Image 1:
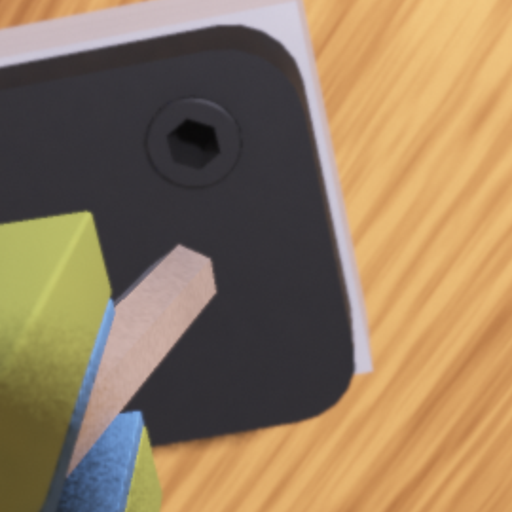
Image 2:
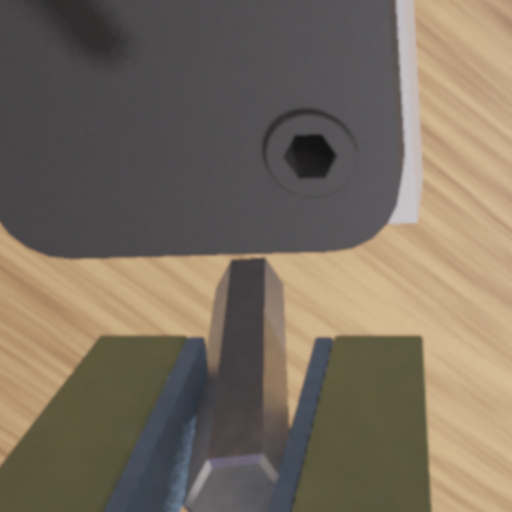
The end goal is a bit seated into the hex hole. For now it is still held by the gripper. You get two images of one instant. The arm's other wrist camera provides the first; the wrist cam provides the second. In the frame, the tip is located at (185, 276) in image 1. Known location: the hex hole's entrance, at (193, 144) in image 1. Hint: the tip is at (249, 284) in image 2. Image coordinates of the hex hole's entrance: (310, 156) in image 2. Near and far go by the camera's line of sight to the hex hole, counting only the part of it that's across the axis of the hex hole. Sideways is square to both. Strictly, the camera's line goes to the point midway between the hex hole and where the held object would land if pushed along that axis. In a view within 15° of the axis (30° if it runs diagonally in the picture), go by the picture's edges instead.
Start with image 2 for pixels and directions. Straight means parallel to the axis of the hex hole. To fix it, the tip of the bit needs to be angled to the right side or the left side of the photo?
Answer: It needs to be angled to the right side.
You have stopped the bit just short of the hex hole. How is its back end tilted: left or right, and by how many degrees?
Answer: Right, 6°
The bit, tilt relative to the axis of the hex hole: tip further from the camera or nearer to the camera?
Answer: further
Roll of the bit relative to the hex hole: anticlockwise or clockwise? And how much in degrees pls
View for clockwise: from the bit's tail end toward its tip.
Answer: 2° clockwise
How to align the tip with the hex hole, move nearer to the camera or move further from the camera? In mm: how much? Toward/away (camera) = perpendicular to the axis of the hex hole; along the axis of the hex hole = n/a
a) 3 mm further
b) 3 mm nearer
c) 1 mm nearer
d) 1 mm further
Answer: b
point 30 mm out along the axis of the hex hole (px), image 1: (170, 238)
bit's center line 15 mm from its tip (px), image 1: (141, 324)
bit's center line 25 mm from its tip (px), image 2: (245, 364)
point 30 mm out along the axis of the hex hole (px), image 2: (274, 245)
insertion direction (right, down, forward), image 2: [0.00, -0.34, 0.94]
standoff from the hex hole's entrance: 36 mm
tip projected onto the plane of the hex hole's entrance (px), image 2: (297, 169)
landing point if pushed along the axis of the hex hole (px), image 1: (210, 154)
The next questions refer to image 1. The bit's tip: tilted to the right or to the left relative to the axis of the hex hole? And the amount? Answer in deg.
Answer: 13° right
